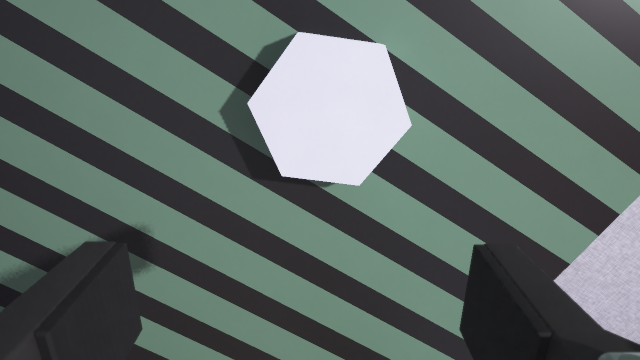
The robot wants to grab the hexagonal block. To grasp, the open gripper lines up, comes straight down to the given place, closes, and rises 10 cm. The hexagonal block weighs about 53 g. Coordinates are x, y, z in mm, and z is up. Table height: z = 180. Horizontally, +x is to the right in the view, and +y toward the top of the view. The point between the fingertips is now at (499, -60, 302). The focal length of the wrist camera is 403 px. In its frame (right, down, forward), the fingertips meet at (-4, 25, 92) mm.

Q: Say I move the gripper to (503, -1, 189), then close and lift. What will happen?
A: A finger catches its edge, and pushes it aside.

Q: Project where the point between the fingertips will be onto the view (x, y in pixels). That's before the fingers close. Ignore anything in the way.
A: (317, 16)
